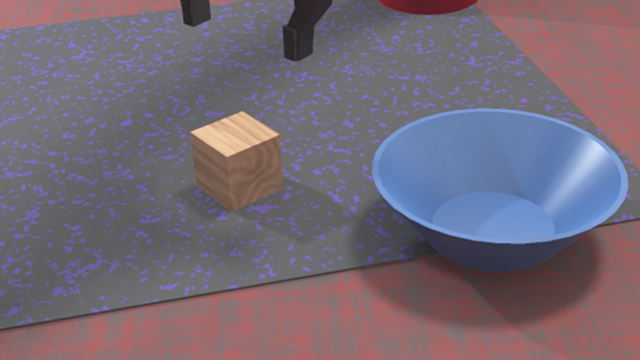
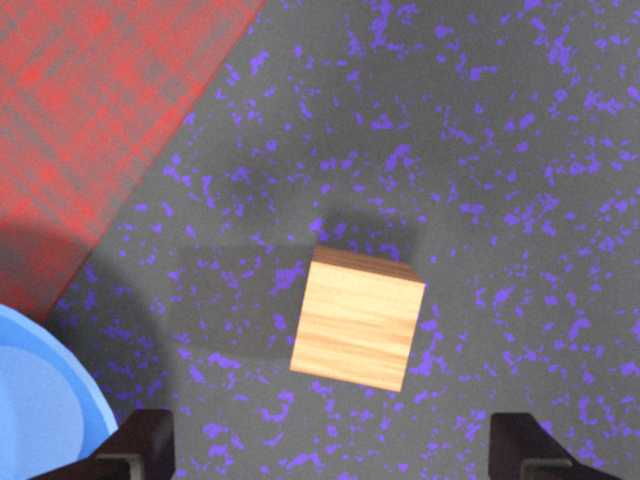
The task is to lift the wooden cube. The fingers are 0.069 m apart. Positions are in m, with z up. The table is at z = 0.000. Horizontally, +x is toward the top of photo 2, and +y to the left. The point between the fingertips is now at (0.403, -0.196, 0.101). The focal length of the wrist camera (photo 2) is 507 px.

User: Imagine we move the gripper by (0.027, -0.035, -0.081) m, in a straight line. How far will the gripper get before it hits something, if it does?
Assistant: About 0.071 m

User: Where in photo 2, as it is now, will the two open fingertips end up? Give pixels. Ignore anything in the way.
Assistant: (332, 258) and (520, 259)

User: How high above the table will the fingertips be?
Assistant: 0.020 m
